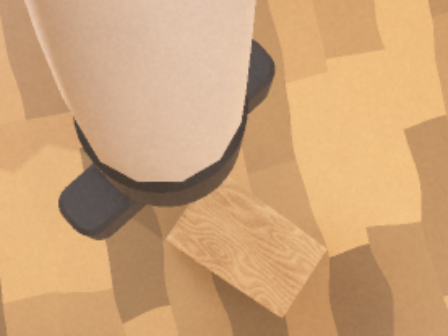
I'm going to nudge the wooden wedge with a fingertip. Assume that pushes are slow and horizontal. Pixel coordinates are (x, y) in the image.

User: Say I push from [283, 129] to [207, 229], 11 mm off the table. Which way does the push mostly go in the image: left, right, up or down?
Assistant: down

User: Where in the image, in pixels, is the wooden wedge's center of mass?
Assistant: [232, 234]

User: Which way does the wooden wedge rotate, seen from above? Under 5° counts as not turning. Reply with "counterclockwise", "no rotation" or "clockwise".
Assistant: counterclockwise
